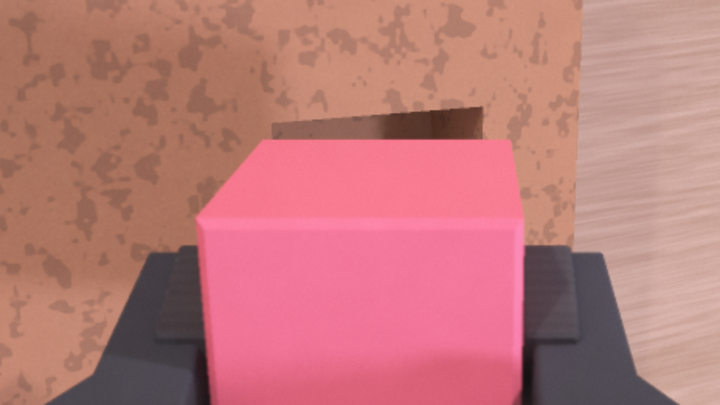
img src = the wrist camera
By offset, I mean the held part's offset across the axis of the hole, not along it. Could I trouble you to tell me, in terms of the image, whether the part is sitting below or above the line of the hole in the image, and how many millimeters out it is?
Above, 6 mm
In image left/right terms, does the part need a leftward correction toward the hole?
No
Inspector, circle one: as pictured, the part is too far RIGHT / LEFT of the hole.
Left
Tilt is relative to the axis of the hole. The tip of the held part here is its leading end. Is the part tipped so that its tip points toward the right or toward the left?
Its tip points toward the right.
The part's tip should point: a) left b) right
a
